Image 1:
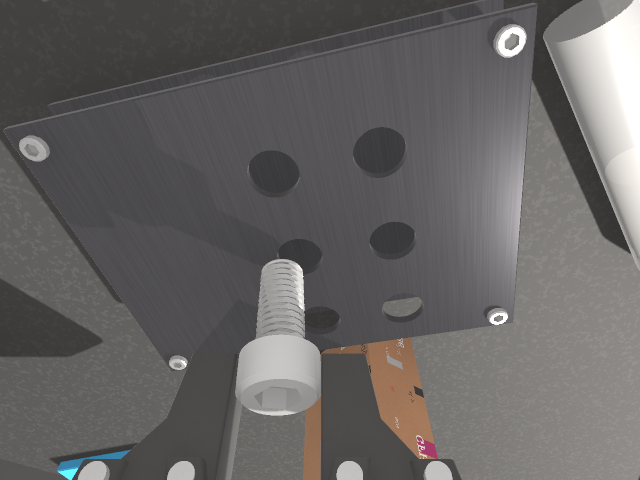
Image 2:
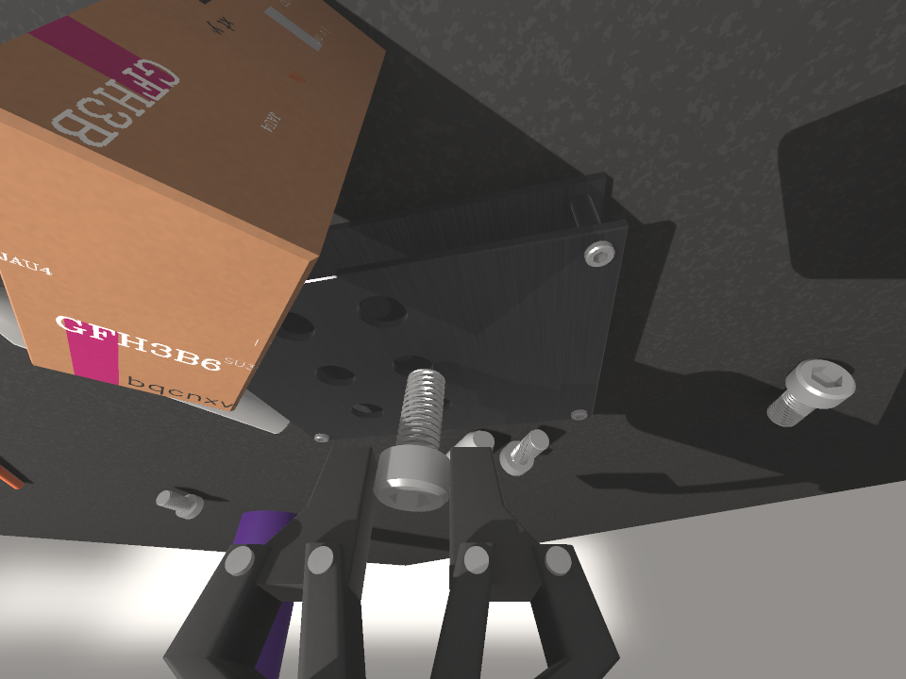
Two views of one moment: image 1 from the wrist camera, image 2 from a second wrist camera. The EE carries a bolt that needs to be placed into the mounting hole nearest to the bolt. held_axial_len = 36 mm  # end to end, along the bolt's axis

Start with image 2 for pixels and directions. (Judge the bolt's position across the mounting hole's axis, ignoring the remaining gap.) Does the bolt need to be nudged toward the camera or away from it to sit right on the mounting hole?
Away from it
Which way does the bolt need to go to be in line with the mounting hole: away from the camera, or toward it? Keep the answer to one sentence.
It needs to go away from the camera.
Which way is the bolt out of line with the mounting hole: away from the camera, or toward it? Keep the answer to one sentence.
It is out of line toward the camera.
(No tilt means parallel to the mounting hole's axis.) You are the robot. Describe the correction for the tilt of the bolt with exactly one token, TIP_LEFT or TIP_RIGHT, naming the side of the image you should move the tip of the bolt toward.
TIP_LEFT
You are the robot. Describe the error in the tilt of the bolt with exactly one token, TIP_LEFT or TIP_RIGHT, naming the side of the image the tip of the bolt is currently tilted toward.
TIP_RIGHT
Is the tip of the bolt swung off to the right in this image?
Yes.
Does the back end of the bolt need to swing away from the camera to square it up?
Yes
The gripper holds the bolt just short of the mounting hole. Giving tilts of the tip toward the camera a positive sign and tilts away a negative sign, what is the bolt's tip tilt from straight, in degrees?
-6.4°
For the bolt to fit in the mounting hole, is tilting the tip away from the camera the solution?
No
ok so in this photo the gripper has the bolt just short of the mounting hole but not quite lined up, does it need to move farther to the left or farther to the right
farther to the left
